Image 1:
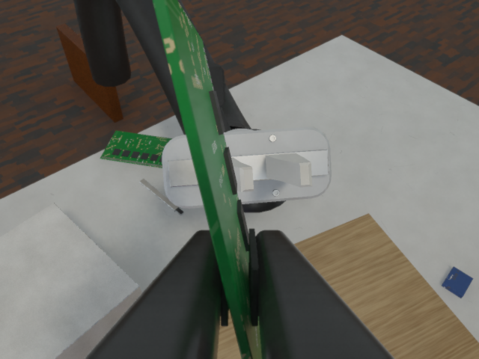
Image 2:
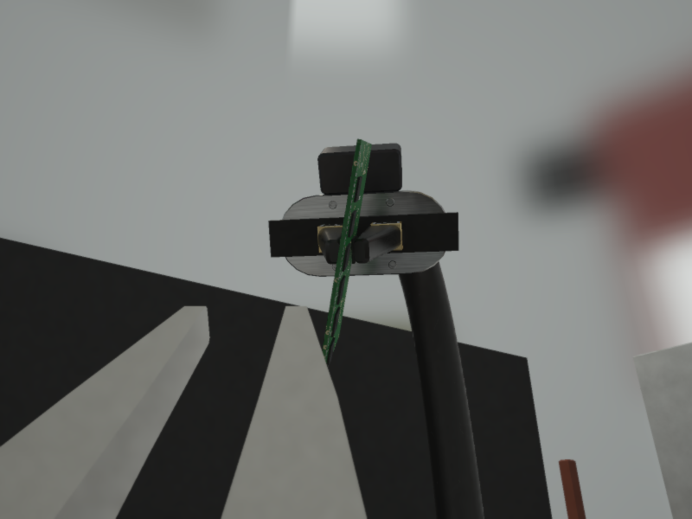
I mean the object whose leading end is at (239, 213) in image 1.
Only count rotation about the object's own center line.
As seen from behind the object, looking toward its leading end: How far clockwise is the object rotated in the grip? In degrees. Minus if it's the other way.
-13
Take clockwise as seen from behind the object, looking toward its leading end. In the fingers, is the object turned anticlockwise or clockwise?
anticlockwise
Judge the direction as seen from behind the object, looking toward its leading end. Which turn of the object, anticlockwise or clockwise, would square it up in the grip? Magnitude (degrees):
13 deg clockwise
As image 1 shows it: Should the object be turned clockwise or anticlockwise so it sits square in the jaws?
clockwise
